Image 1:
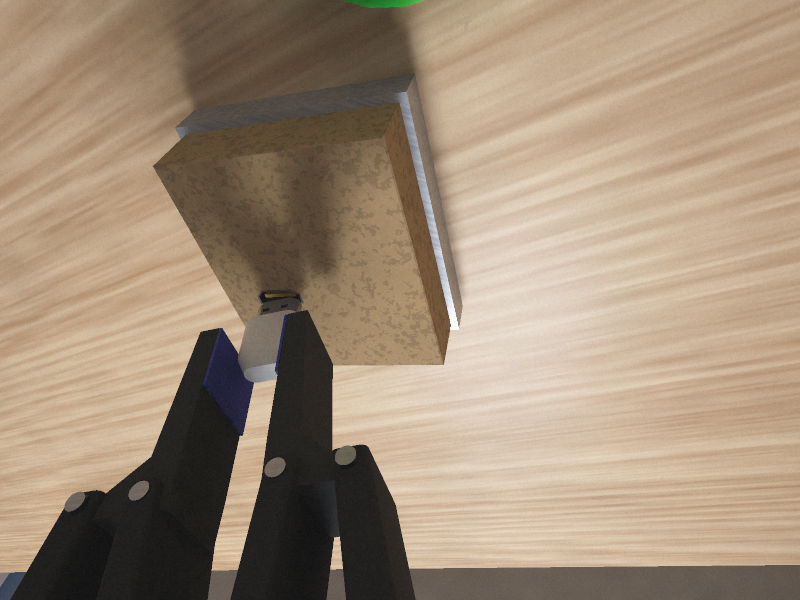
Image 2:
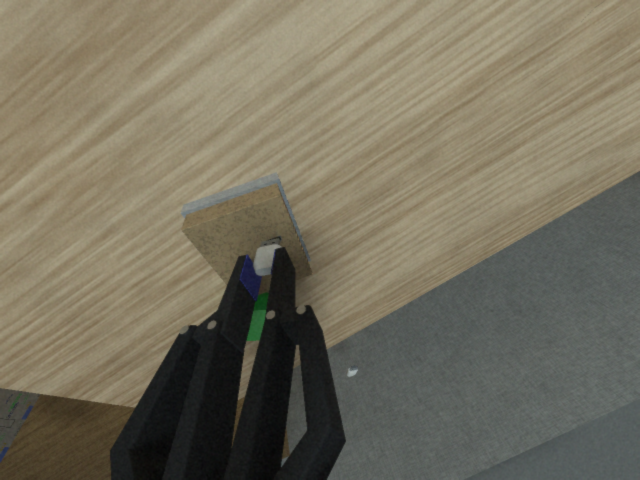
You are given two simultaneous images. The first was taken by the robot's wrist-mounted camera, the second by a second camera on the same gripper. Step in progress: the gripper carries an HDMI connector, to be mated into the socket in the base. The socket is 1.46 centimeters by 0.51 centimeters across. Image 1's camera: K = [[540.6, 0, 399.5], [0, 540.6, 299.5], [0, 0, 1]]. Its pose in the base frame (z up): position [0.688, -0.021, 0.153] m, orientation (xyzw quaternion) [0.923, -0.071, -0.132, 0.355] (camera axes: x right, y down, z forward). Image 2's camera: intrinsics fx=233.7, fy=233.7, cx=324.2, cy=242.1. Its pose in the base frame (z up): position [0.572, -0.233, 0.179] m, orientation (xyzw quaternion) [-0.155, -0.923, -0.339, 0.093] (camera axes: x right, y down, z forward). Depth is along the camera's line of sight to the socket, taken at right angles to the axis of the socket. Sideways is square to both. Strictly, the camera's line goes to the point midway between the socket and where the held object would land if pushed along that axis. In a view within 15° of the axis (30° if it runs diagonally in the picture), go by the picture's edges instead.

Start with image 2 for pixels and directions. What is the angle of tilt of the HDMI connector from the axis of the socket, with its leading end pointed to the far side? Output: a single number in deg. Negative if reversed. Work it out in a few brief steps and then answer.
Leading end at [271, 241]
20 mm back along its center line: [267, 260]
If it were straight, that would be at [274, 259]
The difference has a component of 1.0 px to the far side
At about 1.09 px/mm, that's 1.0 / 1.09 = 0.9 mm
Its rear end leans asin(0.9 / 20) = 3° that way, so its leading end points to the near side
Answer: -3
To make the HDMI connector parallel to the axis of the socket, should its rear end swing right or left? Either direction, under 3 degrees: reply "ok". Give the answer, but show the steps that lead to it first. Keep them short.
Leading end at [271, 241]
20 mm back along its center line: [267, 260]
If it were straight, that would be at [274, 259]
The difference has a component of 7.0 px left
At about 1.49 px/mm, that's 7.0 / 1.49 = 4.7 mm
Its rear end leans asin(4.7 / 20) = 14° that way, so its leading end points right
Answer: right
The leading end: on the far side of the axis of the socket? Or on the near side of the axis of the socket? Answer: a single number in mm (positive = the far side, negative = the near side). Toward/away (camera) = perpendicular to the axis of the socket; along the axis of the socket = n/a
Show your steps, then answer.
Image 2: leading end at [271, 241], socket at [272, 242]
Image 1: leading end at [279, 304], socket at [279, 296]
Let g be the gap along the axis, d the offset away from image 2's camera, and s the offset to the right in image 2
s ≈ -0.5 mm
In image 2 it looks -0.2 mm out along the axis: 0.6 g + 0.8 d = -0.2
In image 1 it looks 2.1 mm out along the axis: 0.75 g - 0.58 d + 0.3 s = 2.1
Solving: g = 1.8 mm, d = -1.6 mm
Answer: -1.6
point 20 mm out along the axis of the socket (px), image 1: [256, 341]
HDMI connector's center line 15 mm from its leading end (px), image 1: [273, 336]
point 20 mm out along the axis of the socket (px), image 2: [275, 259]
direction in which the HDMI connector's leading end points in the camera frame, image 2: [-0.04, -0.65, 0.76]
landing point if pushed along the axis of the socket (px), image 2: [271, 240]
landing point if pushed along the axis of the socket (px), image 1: [281, 300]
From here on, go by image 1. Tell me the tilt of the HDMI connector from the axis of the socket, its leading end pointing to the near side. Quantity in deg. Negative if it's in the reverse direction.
-9
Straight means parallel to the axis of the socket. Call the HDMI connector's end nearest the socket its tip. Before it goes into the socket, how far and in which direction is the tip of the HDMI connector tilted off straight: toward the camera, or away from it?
9° away from the camera
